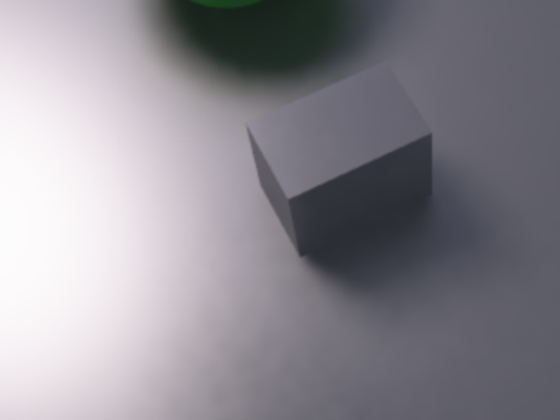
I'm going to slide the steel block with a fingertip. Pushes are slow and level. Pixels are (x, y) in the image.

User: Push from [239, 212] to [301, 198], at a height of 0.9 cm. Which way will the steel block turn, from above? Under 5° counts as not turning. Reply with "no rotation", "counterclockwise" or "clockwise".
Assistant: no rotation
